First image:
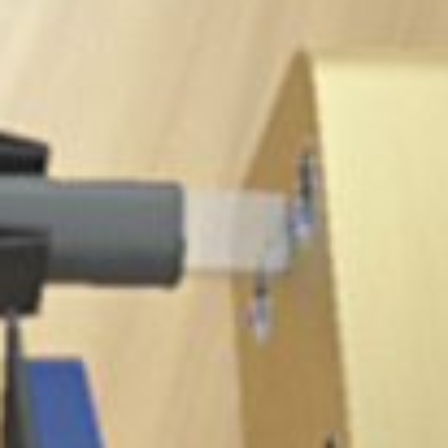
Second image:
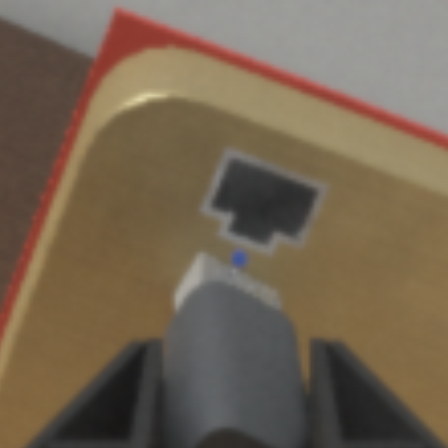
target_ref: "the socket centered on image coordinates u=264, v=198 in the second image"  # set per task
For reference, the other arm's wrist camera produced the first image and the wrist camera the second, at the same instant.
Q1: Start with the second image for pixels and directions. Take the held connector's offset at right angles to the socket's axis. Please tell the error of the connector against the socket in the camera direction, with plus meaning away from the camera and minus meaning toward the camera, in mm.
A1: +11.5 mm

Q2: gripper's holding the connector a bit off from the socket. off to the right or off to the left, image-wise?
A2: to the left

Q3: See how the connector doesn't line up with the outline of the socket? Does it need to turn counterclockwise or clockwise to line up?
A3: counterclockwise

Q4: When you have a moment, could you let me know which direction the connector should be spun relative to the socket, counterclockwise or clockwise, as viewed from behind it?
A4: Counterclockwise
